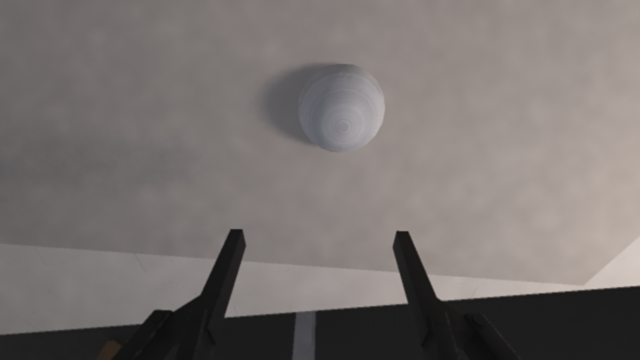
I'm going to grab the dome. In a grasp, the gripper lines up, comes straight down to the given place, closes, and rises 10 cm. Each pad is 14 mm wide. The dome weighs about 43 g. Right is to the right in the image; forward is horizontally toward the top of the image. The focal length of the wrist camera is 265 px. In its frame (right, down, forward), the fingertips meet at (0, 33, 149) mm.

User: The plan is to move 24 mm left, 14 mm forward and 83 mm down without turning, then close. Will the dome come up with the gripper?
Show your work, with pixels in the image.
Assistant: Open fingertips: (236, 146) and (343, 147)
Their height above the table: 9 mm
Way in: a finger hits the dome at (345, 149).
Answer: No.

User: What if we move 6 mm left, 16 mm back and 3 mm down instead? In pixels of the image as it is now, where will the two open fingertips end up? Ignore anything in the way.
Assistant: (240, 252) and (379, 254)

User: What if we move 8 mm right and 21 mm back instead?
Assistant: (263, 261) and (402, 263)

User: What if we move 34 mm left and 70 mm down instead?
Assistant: (223, 169) and (330, 171)

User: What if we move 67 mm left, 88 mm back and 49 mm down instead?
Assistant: (200, 264) and (292, 265)
